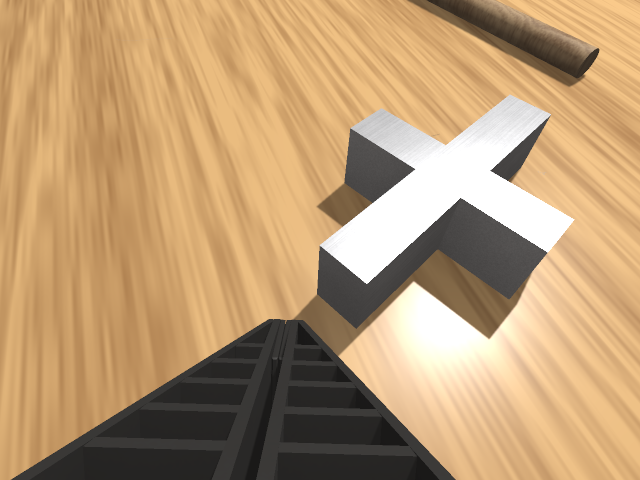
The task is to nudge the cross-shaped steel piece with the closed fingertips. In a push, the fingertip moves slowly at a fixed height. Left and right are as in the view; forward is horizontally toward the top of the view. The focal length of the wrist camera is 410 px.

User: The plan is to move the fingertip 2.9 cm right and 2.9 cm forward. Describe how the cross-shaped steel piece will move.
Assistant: It slides along with almost no turn.

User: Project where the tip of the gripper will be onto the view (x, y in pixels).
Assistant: (372, 264)

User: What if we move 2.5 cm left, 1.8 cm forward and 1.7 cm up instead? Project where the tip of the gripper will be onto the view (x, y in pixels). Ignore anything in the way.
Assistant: (204, 262)
